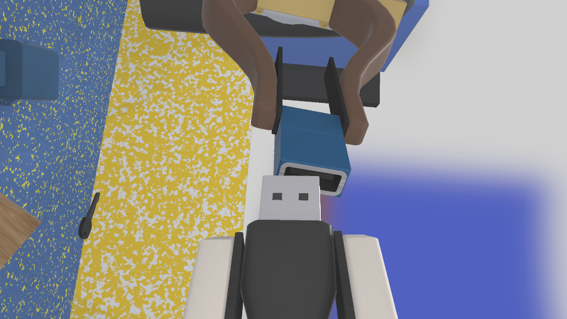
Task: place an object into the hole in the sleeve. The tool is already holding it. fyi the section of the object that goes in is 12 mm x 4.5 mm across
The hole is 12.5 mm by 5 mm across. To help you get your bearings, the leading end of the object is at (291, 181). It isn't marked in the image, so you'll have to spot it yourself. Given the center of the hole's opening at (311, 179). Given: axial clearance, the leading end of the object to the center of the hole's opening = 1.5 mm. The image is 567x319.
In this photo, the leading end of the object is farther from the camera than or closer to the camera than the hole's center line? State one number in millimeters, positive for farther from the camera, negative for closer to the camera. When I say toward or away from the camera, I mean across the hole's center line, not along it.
-1.0
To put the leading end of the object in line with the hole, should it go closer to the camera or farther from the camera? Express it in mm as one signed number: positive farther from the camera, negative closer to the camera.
1.0
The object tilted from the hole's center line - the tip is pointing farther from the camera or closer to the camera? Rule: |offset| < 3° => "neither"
Closer
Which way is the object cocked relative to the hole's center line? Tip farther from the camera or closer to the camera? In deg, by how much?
11° closer
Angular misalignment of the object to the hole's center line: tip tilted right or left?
Right
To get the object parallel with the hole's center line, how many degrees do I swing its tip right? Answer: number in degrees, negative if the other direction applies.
-3
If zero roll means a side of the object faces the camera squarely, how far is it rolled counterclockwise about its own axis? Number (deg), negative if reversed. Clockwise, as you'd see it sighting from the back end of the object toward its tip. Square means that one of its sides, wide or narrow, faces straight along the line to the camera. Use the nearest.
1
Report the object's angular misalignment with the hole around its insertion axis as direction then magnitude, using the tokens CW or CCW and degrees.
CCW 13
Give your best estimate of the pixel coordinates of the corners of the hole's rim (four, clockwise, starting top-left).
(286, 166), (342, 175), (335, 192), (281, 183)
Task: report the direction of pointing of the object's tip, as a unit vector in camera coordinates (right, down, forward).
[0.03, -0.74, 0.67]
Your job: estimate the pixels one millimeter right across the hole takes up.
4.6
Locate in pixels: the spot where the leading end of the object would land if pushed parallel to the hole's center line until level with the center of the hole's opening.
(290, 177)
